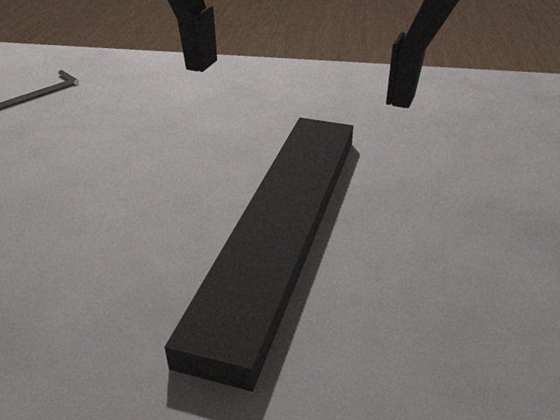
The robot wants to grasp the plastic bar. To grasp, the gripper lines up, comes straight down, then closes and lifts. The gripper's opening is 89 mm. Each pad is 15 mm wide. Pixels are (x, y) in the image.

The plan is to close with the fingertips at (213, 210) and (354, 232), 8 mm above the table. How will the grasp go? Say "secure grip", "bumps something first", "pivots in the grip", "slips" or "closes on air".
secure grip
